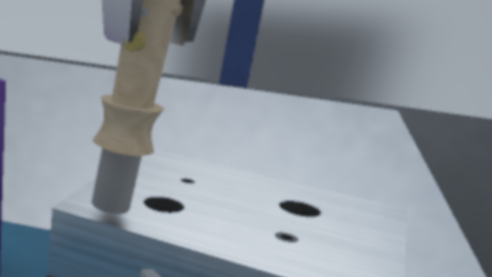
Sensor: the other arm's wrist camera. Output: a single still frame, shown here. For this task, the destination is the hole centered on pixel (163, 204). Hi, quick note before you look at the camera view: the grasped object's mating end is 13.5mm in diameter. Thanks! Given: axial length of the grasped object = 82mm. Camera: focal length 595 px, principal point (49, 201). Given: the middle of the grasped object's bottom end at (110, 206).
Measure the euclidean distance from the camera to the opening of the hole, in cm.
21.8 cm
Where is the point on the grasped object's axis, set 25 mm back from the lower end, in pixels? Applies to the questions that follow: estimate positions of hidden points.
(125, 136)
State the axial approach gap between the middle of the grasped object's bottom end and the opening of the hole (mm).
3.2 mm
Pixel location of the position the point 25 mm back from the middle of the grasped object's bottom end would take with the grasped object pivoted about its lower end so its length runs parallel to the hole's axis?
(118, 136)
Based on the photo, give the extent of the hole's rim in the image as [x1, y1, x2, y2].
[144, 196, 183, 212]
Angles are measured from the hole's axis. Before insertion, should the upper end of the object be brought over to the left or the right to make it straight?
left
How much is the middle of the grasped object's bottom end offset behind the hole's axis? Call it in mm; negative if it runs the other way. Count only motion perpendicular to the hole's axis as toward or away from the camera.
-15.0
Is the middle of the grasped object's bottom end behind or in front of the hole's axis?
in front
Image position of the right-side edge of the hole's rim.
(183, 207)
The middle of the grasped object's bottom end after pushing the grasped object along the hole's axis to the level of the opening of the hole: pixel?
(109, 214)
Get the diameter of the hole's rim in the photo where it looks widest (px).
39 px
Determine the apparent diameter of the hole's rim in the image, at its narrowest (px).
15 px
